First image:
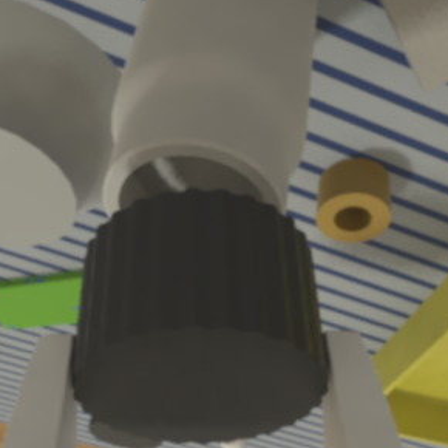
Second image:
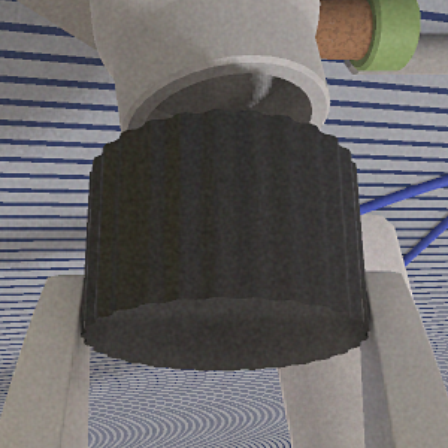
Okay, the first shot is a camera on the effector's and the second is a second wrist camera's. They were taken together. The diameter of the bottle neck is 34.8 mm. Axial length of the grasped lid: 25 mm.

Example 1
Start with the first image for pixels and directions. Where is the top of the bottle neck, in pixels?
[192, 213]

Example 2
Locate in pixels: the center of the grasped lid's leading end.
[197, 270]

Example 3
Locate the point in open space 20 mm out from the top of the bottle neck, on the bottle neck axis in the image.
[176, 301]

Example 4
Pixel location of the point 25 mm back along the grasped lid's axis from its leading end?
[199, 392]

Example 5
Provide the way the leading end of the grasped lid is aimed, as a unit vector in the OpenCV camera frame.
[0.00, -0.86, 0.50]

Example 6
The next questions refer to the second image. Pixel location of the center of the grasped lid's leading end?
[222, 183]

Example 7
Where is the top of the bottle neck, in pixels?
[227, 129]

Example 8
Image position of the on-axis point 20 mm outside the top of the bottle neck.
[248, 238]

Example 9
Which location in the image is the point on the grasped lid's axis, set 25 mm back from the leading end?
[224, 338]

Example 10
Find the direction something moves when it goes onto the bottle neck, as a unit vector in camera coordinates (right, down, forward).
[-0.15, -0.93, 0.33]

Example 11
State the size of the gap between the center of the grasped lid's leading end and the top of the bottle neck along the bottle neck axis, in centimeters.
1.12 cm

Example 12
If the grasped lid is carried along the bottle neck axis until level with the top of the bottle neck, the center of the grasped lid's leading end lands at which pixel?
[211, 123]

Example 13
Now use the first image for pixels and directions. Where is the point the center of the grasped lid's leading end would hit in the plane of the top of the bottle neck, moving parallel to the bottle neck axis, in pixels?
[206, 223]

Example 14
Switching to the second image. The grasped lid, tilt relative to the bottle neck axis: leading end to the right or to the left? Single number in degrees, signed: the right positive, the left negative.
8.7

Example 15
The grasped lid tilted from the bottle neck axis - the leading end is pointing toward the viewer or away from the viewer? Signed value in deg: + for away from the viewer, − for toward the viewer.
-0.2

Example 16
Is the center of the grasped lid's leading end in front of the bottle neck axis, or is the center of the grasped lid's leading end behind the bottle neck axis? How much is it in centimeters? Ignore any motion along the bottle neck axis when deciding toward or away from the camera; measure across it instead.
In front, 0.27 cm

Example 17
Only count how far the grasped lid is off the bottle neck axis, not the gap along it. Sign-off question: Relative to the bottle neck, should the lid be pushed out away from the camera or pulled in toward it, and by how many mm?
Out away from the camera, 2.7 mm

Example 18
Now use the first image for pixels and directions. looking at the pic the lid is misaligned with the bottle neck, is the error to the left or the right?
to the right
